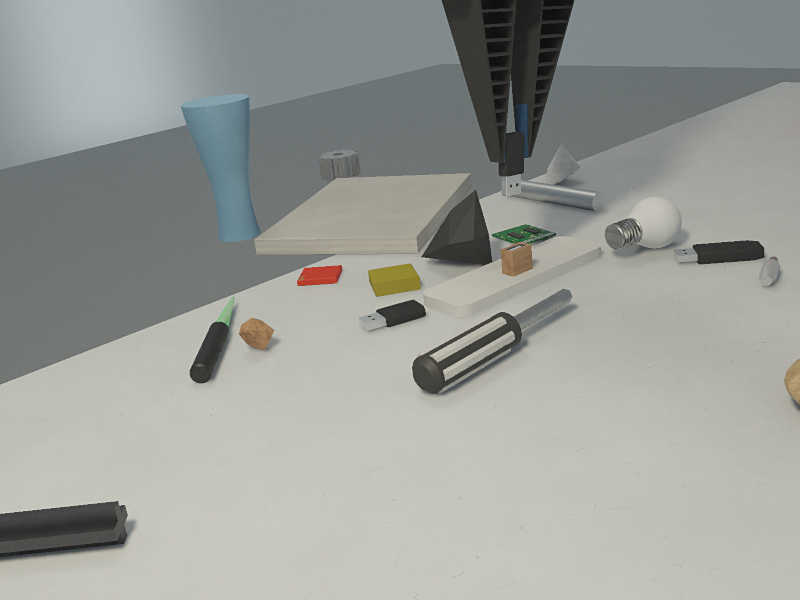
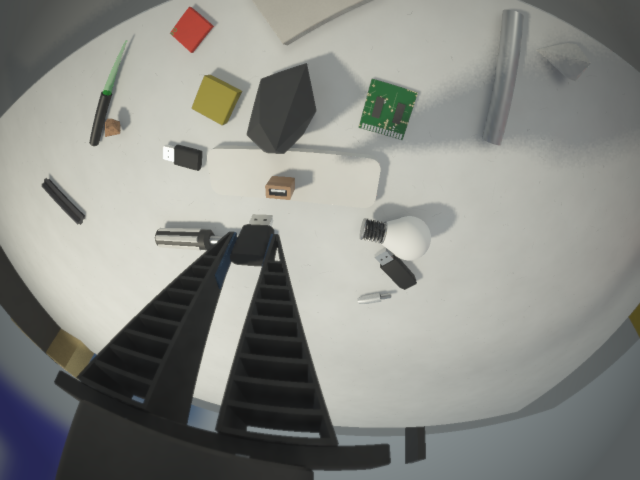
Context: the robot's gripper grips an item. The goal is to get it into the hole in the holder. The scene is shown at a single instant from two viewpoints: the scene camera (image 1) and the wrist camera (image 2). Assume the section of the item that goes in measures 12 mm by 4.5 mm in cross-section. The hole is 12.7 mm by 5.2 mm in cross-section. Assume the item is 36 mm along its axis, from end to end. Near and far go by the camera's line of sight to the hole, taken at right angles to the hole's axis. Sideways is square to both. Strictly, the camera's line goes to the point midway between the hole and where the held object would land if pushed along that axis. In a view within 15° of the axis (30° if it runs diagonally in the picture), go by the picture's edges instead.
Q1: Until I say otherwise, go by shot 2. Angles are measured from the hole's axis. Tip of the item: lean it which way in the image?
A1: Right

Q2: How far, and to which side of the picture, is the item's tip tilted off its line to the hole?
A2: 5° to the left

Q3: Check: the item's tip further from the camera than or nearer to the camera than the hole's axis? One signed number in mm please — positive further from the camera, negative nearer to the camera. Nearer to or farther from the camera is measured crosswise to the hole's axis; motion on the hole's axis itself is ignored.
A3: -1.0

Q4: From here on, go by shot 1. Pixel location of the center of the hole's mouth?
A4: (515, 247)

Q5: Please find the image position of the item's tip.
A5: (511, 194)

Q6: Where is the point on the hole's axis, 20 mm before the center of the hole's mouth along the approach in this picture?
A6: (513, 215)

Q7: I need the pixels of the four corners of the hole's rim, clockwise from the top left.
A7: (505, 249), (520, 243), (526, 245), (511, 250)

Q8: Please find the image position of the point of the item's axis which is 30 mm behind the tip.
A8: (511, 143)

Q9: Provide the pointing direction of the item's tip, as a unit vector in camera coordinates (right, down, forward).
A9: [0.04, 0.95, 0.31]

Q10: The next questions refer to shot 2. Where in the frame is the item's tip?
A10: (262, 217)

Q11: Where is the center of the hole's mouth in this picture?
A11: (277, 192)

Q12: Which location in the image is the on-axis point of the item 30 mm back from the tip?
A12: (250, 251)

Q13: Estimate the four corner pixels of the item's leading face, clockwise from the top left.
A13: (252, 213), (273, 214), (273, 221), (253, 220)

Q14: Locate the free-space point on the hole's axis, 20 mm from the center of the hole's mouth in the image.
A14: (269, 207)

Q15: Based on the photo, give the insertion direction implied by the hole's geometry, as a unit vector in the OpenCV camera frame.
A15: [0.12, -0.58, 0.80]

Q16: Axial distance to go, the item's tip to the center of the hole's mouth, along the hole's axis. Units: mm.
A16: 33.0 mm

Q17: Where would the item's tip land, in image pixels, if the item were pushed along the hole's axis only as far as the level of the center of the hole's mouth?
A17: (277, 191)

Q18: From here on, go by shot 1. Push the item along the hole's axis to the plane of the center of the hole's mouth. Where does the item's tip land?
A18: (514, 246)

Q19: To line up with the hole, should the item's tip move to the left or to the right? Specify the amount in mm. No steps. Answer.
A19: Right, 0.7 mm

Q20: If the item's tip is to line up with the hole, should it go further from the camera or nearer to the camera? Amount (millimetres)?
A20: Nearer, 0.8 mm

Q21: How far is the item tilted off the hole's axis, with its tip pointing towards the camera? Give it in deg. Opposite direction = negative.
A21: 4
